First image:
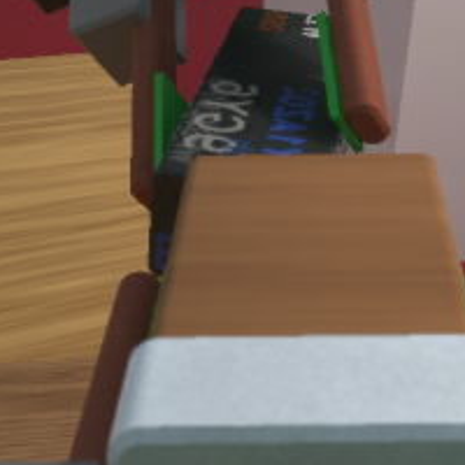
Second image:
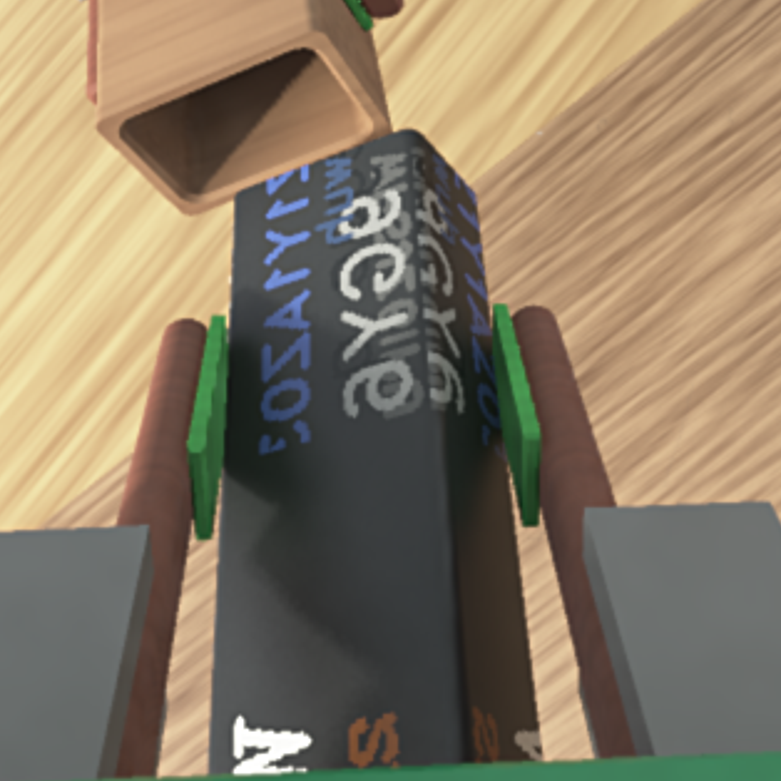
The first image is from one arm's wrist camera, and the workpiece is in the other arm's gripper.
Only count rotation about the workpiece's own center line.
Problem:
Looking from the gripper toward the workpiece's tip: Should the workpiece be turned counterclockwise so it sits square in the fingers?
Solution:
no
